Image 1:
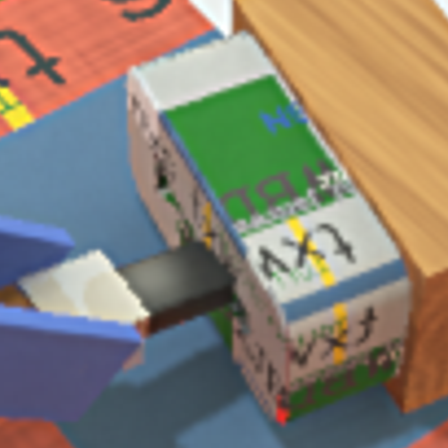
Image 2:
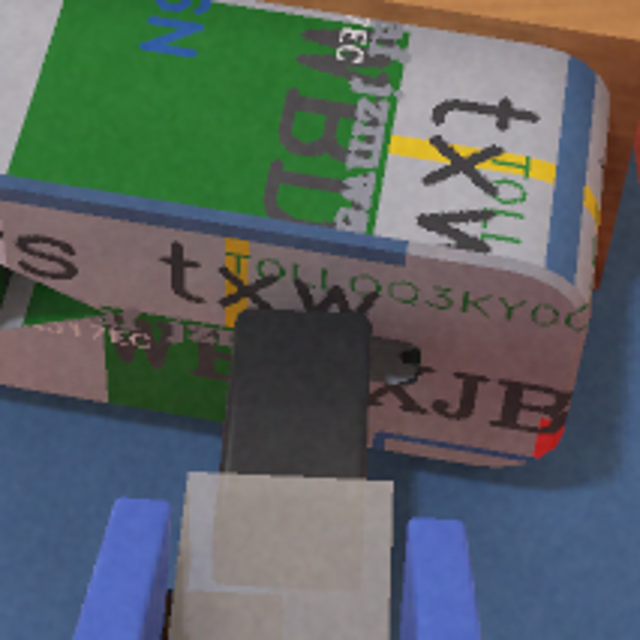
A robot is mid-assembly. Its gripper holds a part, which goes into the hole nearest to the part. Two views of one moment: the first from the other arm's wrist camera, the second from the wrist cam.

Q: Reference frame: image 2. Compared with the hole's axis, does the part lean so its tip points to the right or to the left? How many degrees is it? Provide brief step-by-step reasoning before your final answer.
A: Tip at x=303, y=334
20 mm back along its center line: x=286, y=576
If it were straight, that would be at x=250, y=599
The difference has a component of 30.8 px to the right
At about 15.19 px/mm, that's 30.8 / 15.19 = 2.0 mm
Its rear end leans asin(2.0 / 20) = 6° that way, so its tip points to the left
Answer: left, 6°

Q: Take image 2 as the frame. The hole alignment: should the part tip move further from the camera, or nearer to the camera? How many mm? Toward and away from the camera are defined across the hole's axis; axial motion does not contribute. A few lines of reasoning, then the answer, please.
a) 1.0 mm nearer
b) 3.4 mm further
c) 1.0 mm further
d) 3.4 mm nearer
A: Image 2: tip at x=303, y=334, hole at x=346, y=354
Image 1: tip at x=216, y=271, hole at x=232, y=299
Let g be the gap along the axis, d the offset away from image 2's camera, and s the offset to the right in image 2
s ≈ -3.4 mm
In image 2 it looks -0.8 mm out along the axis: 0.87 g + 0.49 d + 0.01 s = -0.8
In image 1 it looks -4.6 mm across the axis (down is positive): 0.49 d + 0.87 s = -4.6
Solving: g = 1.0 mm, d = -3.4 mm
Answer: b

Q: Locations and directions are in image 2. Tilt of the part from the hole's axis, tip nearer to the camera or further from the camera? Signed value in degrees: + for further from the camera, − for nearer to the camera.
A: 11

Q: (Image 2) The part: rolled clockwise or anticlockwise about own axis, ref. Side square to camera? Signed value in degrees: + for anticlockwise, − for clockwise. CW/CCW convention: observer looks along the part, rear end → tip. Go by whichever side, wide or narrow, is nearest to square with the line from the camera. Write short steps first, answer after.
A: Across its tip, its midline runs from x=239, y=331 to x=368, y=337
Square to the camera, that would run from x=239, y=330 to x=368, y=338
So it's rolled about 2° anticlockwise
Answer: 2

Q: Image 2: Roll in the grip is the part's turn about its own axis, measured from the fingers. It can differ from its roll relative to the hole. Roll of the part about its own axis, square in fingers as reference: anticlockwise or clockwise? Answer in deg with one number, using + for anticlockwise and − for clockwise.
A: 2
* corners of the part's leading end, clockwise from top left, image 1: x=201, y=237, x=236, y=280, x=231, y=304, x=197, y=261
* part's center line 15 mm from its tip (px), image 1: x=127, y=304
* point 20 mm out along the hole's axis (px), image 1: x=104, y=348
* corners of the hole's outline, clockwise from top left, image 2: x=274, y=319, x=422, y=343, x=416, y=388, x=273, y=364
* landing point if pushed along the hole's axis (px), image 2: x=306, y=322
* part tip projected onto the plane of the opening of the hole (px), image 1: x=223, y=268

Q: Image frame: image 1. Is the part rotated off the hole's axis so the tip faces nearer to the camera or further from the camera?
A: further

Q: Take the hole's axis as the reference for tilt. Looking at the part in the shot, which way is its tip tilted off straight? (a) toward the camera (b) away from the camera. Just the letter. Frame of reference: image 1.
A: b
